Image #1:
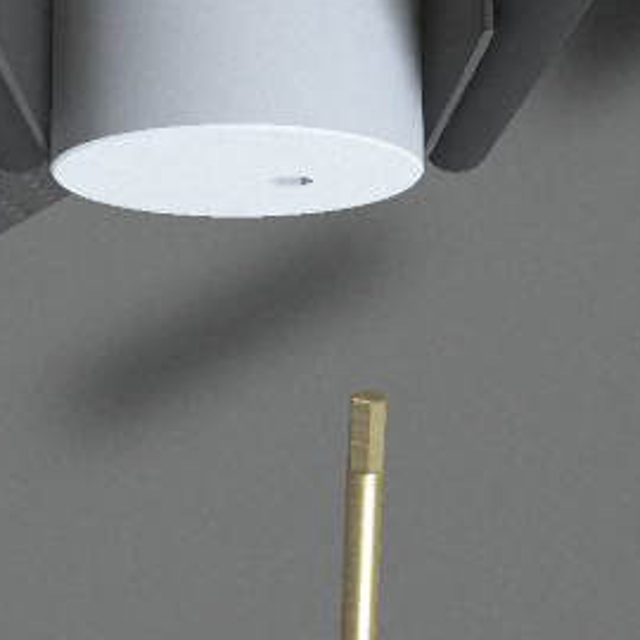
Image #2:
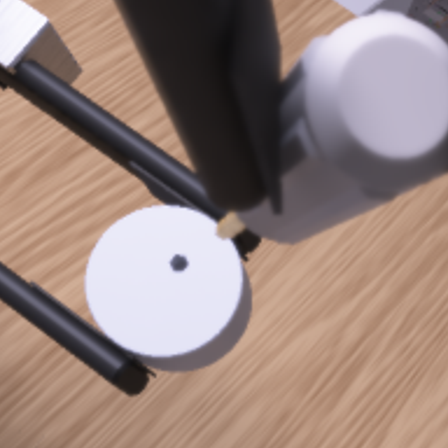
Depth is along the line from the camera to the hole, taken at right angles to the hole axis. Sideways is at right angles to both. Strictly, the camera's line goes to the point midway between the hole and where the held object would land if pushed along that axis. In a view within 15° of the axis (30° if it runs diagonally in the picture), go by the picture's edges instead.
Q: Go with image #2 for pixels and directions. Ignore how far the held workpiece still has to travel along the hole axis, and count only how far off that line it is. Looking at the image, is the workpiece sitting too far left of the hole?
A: No

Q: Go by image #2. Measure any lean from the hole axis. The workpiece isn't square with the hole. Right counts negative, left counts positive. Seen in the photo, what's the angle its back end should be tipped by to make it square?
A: 7°

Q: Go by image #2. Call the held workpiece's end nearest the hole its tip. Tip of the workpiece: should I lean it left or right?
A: Right.

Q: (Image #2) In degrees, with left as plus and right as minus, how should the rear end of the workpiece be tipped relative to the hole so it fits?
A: +7°

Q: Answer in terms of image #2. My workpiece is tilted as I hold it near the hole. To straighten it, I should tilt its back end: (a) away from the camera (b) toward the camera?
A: a

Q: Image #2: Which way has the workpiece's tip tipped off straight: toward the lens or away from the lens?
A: Away from the lens, by 18°.

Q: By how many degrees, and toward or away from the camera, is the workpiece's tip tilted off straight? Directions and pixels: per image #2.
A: 18 degrees, away from the camera.
